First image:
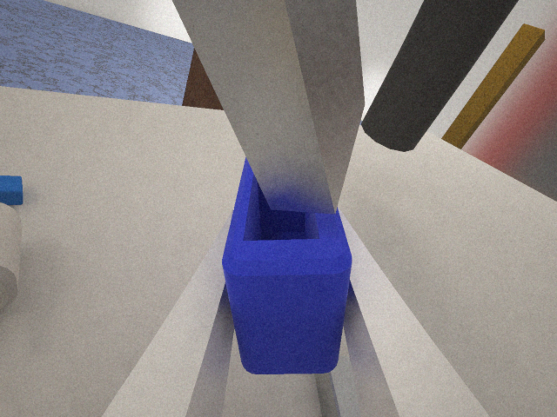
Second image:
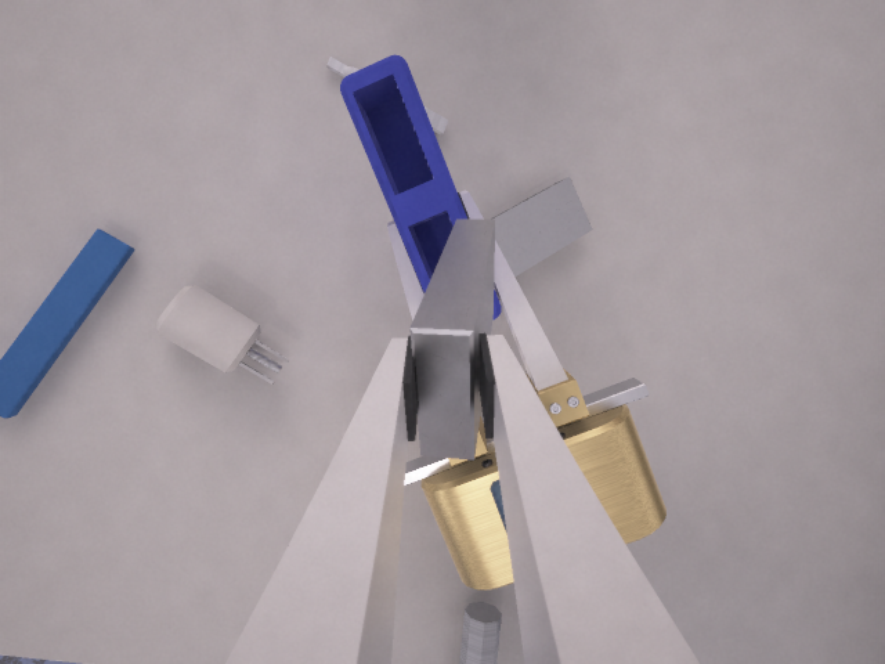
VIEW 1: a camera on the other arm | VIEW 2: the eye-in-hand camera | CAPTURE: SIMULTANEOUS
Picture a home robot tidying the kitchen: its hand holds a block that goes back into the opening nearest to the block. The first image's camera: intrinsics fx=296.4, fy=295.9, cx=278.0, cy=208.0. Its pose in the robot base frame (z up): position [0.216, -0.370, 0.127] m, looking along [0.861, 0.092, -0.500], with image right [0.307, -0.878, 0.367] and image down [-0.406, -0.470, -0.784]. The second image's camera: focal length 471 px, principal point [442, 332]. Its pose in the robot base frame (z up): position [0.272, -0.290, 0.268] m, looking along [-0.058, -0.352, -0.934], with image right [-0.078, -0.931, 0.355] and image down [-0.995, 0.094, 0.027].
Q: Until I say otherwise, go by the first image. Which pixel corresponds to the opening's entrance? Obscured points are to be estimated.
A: [280, 192]
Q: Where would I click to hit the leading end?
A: [323, 153]
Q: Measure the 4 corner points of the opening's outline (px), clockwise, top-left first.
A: [255, 161], [305, 160], [319, 238], [242, 240]
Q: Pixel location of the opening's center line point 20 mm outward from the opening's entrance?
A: [278, 119]
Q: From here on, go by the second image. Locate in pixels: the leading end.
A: [476, 267]
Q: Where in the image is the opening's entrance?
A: [446, 265]
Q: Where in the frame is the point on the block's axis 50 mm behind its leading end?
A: [460, 334]
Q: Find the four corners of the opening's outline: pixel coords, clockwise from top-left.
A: [407, 226], [446, 210], [483, 304], [446, 319]
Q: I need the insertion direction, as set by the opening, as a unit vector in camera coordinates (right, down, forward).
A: [0.01, -0.21, 0.98]
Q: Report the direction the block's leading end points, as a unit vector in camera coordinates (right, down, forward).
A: [0.15, -0.50, 0.85]
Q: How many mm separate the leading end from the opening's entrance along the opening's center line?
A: 12.5 mm
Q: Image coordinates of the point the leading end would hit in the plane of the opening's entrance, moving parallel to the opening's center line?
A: [474, 264]
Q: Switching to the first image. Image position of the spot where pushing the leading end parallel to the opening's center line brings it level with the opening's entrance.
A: [321, 198]
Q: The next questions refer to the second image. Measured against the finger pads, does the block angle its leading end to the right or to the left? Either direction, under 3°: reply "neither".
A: Right
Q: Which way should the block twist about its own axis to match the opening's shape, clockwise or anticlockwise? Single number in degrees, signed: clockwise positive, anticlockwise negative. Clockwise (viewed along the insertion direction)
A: -21
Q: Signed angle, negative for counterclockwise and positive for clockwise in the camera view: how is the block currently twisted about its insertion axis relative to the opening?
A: 21°
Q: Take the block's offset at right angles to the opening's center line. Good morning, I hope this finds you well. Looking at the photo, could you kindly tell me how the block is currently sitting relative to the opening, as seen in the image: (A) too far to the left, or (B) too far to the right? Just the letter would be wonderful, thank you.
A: B
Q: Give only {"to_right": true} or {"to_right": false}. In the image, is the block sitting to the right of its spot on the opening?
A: {"to_right": true}
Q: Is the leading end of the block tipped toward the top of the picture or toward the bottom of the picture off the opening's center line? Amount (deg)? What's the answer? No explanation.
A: Up, 18°
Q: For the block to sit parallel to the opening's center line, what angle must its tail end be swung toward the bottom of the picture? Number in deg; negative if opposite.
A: -18
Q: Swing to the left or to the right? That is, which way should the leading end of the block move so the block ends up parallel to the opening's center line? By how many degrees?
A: Left, 8°
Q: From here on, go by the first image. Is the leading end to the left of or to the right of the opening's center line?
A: Right
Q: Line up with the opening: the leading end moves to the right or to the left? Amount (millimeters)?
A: Left, 10.8 mm
